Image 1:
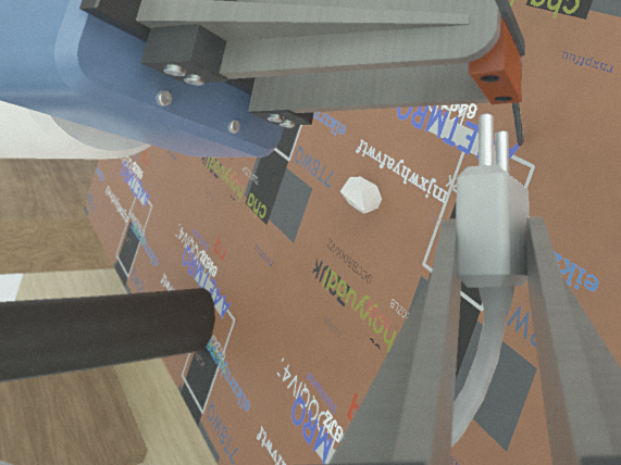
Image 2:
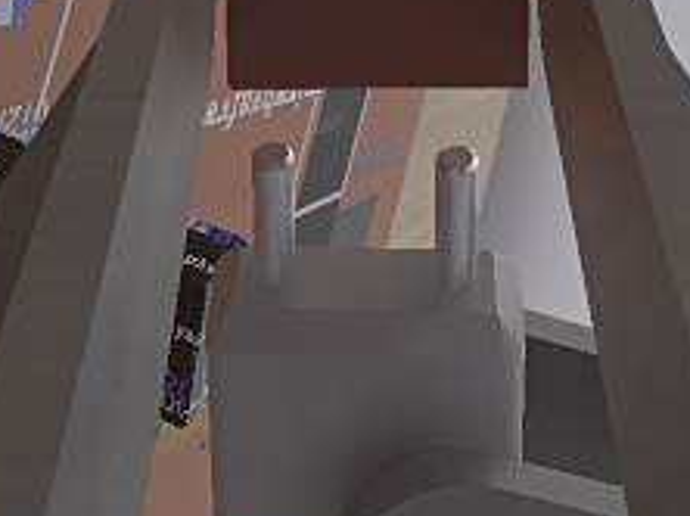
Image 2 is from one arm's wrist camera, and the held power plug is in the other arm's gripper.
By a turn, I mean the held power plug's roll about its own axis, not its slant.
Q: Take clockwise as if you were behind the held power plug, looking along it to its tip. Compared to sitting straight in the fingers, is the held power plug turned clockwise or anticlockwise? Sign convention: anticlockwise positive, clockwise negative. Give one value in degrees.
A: 15
